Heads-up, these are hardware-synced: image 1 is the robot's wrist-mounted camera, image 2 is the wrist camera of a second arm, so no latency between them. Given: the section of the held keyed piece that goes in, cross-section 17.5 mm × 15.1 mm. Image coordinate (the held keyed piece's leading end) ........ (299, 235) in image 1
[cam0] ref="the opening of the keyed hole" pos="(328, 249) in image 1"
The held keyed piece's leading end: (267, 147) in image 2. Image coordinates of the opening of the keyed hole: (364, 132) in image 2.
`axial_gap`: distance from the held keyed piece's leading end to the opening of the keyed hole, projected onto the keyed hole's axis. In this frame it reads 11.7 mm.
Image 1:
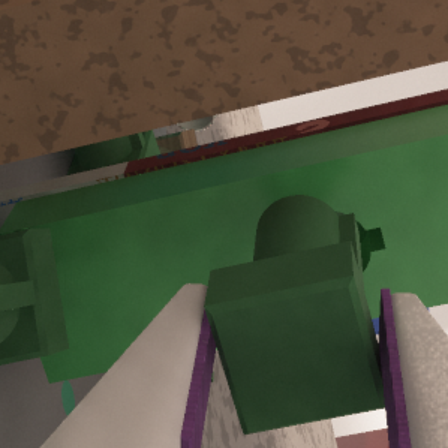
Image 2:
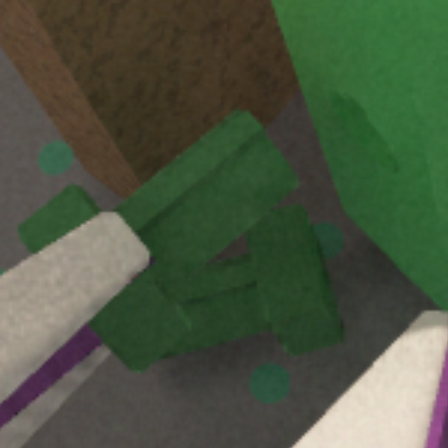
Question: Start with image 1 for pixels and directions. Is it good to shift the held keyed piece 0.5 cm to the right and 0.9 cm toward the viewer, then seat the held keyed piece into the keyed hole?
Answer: Not yet. That move goes the wrong way. Shift the held keyed piece 0.5 cm to the right and 0.9 cm away from the viewer. Then slide it straight in.

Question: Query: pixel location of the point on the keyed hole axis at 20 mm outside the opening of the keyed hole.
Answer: (330, 306)

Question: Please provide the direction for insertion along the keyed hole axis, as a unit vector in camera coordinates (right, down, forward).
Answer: [0.07, -0.26, 0.96]

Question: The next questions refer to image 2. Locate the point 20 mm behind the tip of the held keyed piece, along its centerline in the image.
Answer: (166, 231)

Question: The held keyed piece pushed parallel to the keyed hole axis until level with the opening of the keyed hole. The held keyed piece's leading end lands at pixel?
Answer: (325, 100)

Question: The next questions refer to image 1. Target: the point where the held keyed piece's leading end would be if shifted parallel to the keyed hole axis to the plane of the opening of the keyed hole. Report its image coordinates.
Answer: (300, 205)

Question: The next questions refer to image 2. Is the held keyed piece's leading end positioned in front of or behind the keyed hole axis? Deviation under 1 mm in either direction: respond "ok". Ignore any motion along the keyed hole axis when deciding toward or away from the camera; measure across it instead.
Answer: Behind

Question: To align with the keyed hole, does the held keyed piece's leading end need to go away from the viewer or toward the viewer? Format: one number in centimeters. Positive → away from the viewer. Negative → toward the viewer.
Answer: -0.7
